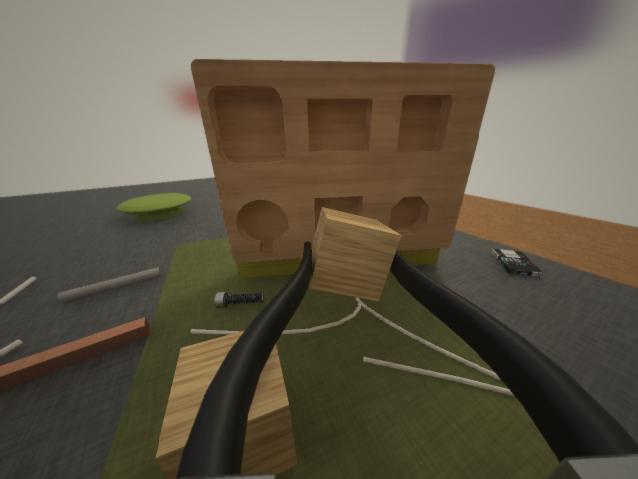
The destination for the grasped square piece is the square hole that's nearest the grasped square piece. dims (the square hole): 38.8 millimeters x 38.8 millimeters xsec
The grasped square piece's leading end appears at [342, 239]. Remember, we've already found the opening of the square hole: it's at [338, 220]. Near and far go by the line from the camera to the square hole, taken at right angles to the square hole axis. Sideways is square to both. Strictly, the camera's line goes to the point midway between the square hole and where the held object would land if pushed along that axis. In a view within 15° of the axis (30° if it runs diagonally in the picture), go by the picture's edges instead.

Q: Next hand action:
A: Tilt the grasped square piece's tail end 10° further from the camera, pivoting on its leading end. Roll it 15° anticlockwise, as seen from its tail end. Shift the grasped square piece 4 mm to the right. Then guide it straight in.

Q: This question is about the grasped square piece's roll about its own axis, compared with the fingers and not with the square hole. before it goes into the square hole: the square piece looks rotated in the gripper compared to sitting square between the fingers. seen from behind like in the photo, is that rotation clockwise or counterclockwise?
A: clockwise

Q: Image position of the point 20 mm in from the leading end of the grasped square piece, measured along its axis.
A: [346, 248]

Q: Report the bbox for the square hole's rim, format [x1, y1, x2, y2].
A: [314, 195, 362, 242]

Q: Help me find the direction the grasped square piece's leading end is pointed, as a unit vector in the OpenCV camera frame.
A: [-0.06, -0.28, 0.96]

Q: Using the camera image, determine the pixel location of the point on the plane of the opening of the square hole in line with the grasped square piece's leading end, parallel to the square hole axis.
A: [334, 222]

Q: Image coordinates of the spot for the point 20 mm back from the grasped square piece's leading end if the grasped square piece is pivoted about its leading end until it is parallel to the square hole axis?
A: [348, 253]

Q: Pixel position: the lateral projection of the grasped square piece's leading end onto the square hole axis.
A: [347, 236]

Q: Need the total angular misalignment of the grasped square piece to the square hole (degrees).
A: 10
